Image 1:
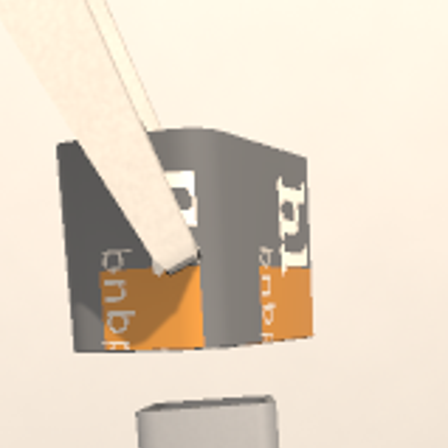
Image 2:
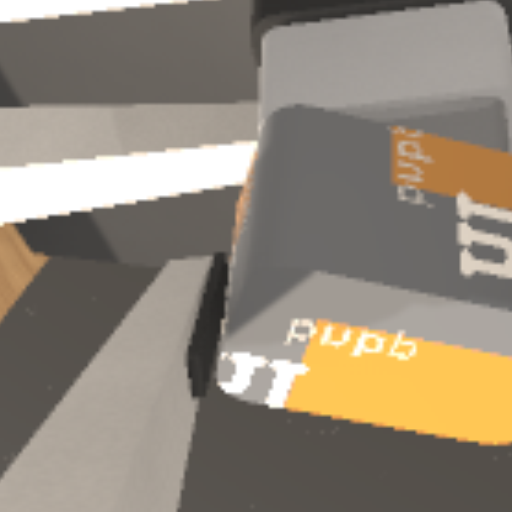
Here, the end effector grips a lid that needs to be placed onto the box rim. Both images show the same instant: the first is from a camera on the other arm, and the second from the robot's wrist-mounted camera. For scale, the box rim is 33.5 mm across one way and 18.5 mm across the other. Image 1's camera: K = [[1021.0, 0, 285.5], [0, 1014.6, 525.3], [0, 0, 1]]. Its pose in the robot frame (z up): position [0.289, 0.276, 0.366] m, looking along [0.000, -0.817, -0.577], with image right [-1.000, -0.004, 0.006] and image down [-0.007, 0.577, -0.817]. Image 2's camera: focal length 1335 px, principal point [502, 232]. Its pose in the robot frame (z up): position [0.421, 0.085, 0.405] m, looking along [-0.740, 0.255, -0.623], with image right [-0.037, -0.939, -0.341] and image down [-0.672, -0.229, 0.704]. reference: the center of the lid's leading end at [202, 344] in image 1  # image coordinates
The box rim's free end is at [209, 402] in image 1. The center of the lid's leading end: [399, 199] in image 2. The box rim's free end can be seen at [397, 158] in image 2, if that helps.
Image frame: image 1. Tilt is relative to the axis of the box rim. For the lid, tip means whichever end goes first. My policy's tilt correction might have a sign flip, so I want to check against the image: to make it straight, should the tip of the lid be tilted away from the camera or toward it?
The tip should be tilted toward the camera.

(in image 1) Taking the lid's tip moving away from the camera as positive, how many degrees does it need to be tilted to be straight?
-3°

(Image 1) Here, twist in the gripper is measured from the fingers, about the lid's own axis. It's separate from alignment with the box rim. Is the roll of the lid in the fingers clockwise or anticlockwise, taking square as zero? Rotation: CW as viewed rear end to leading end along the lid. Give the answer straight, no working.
clockwise

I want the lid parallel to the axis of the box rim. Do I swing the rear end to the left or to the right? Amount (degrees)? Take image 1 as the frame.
1° left

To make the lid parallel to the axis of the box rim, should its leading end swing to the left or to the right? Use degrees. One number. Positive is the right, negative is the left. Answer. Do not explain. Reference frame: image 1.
+1

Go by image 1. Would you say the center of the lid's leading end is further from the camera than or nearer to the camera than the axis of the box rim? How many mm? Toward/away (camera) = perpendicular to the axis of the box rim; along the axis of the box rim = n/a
0.0 mm

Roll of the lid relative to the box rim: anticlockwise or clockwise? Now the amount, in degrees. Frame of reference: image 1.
25° clockwise

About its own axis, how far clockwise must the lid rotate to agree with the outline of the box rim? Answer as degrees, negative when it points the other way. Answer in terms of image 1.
-25
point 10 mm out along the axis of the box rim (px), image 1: [204, 333]
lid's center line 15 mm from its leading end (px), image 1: [195, 236]
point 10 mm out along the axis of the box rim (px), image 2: [400, 210]
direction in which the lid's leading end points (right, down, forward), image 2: [-0.05, -0.70, 0.71]
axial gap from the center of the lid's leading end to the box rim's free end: 8.4 mm
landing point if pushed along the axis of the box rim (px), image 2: [396, 155]
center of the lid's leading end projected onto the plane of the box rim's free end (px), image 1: [207, 403]
